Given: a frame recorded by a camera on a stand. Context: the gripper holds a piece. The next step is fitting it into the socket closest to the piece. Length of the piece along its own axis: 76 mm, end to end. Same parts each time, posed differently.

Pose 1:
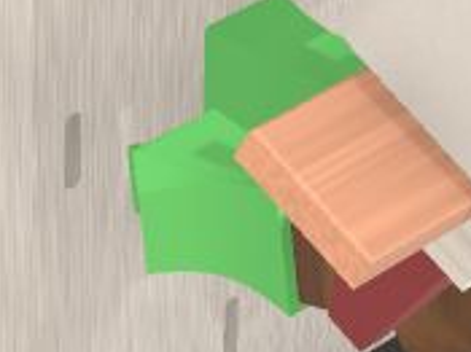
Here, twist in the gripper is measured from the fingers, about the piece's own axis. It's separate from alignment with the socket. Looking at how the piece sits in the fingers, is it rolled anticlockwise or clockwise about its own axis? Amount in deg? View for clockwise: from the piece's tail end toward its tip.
0 degrees
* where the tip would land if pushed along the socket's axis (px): (79, 150)

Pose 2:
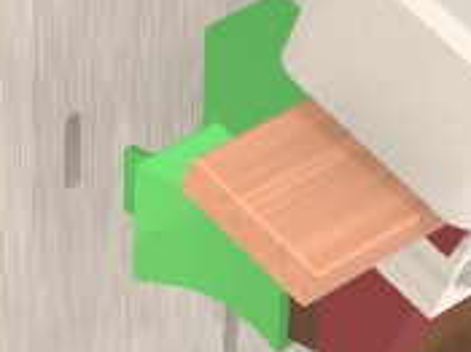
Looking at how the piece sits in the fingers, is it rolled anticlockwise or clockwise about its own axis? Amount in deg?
0 degrees
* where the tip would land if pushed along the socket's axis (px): (72, 150)

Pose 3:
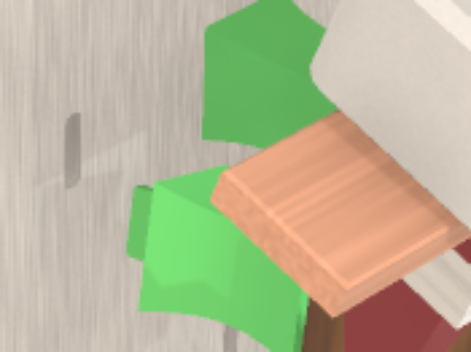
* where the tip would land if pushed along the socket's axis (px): (70, 188)

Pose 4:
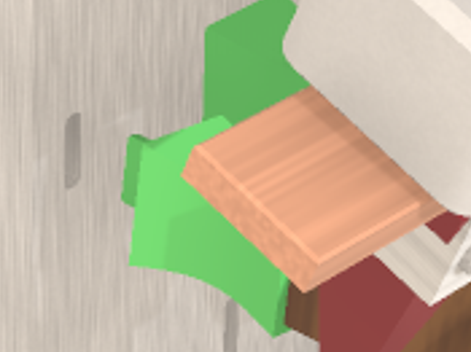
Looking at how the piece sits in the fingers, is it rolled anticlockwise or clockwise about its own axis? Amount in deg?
7 degrees clockwise
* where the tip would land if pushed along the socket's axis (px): (83, 145)

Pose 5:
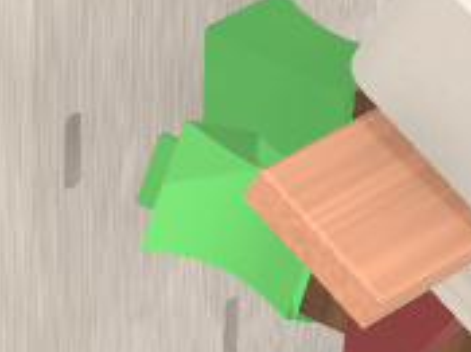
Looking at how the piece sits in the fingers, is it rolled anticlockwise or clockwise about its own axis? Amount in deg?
28 degrees clockwise
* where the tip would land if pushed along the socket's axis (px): (75, 131)

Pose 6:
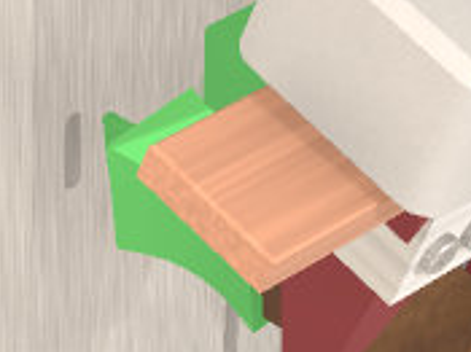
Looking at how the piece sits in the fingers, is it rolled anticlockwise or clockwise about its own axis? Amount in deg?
11 degrees anticlockwise
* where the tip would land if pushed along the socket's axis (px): (73, 124)
